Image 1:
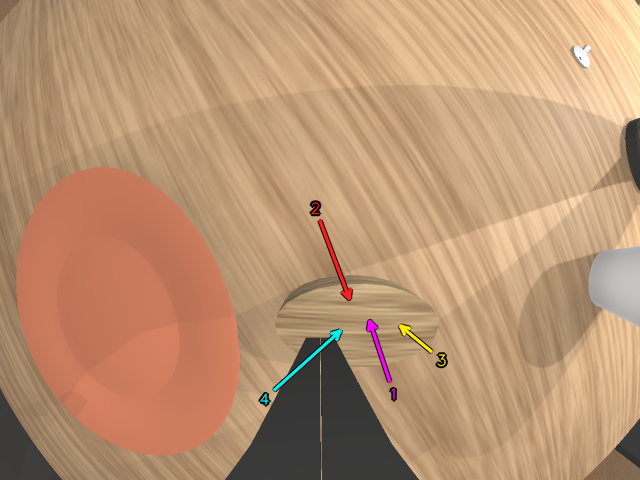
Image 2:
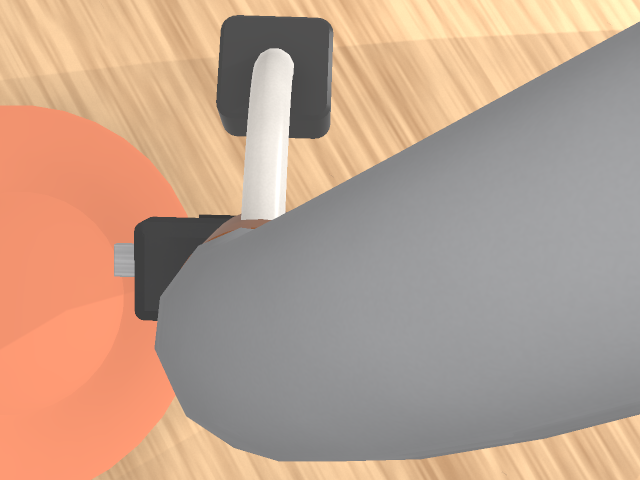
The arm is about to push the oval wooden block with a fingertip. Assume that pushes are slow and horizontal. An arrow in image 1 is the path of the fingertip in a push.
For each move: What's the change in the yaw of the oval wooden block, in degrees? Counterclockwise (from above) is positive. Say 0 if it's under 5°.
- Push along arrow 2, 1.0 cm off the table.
0
